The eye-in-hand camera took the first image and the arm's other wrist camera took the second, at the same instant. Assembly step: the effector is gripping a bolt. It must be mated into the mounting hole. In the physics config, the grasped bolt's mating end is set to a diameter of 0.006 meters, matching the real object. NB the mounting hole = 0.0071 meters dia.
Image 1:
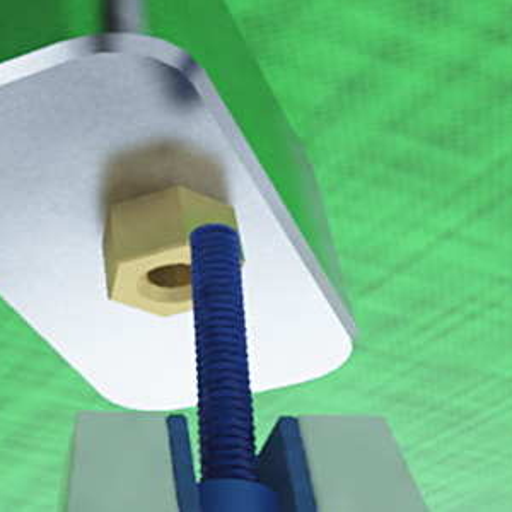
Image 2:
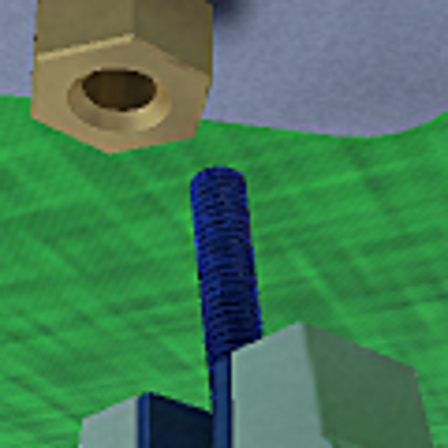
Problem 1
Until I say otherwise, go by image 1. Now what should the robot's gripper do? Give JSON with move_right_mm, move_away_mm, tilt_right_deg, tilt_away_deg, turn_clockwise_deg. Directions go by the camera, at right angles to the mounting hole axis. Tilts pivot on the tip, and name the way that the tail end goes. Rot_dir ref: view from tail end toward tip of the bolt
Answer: {"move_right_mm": -5.7, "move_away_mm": 13.3, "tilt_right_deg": 6, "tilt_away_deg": 3, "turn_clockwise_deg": 0}

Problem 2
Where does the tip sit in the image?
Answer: (214, 236)

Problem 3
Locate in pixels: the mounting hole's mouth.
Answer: (175, 283)

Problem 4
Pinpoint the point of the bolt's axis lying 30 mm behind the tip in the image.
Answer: (229, 484)

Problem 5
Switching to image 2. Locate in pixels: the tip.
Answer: (217, 182)

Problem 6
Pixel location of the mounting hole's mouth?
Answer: (119, 101)

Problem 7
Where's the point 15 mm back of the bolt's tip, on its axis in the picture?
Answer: (230, 306)

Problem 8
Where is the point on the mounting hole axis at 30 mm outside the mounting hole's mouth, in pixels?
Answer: (110, 391)

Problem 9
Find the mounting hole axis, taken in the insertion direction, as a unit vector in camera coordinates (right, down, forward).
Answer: [-0.01, -0.94, 0.34]

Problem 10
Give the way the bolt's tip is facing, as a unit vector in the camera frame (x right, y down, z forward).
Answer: [-0.10, -0.91, 0.40]

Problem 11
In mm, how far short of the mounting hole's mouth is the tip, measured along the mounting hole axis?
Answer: 2.0 mm

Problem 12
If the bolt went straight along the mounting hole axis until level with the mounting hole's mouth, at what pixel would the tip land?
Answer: (217, 165)

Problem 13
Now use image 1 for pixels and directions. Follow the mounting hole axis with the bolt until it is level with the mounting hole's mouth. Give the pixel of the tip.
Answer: (211, 222)

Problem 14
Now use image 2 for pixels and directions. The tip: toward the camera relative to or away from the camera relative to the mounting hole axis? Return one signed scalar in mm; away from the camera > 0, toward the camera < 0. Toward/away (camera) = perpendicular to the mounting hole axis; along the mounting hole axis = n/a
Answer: +10.5

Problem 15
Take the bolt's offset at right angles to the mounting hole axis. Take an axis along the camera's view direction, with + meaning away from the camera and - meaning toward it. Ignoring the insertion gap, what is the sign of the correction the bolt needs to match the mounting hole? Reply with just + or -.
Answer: -
